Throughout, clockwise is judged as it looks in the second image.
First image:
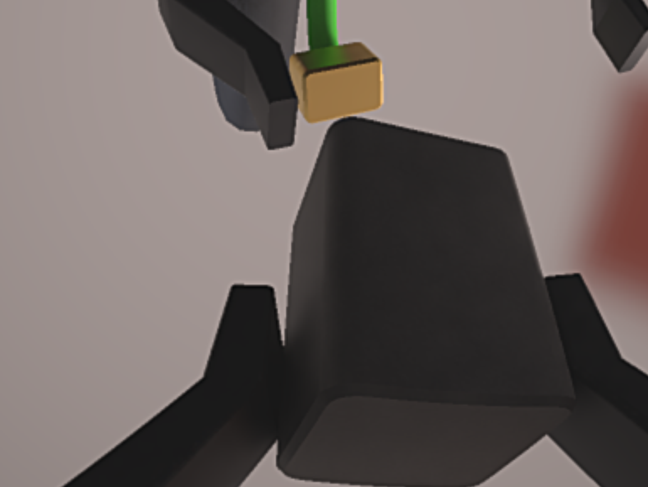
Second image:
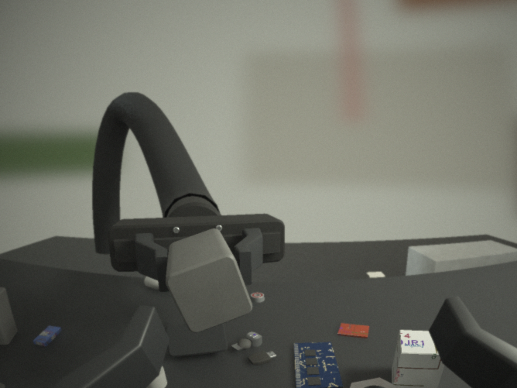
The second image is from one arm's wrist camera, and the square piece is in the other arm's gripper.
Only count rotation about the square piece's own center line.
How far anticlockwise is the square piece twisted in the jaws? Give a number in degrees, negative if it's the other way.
+17
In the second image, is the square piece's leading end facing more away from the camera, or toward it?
Toward
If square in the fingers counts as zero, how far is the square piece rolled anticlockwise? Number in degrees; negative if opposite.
+17
